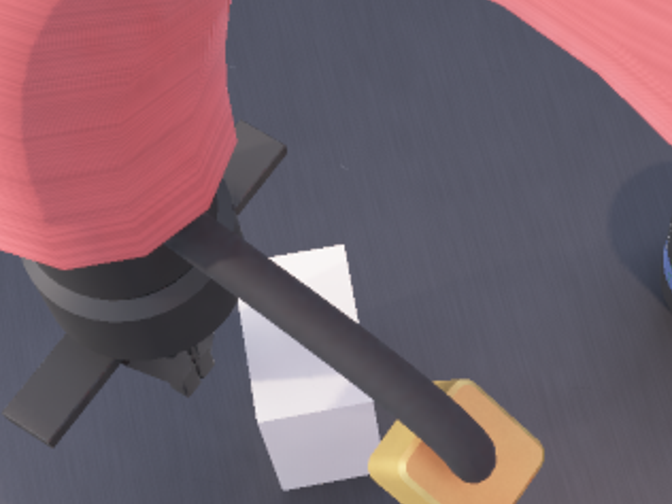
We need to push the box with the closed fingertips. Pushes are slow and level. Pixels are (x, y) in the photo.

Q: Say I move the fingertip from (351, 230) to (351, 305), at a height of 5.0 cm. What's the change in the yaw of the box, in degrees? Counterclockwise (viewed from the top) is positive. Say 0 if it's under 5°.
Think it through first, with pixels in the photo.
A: In the photo, it goes mostly down.
The center of mass is at (312, 372). Projected to the push's height, it's at (308, 358).
The push's line passes right of the center of mass.
Pushing down, right of the center of mass, turns it clockwise.
Answer: -16
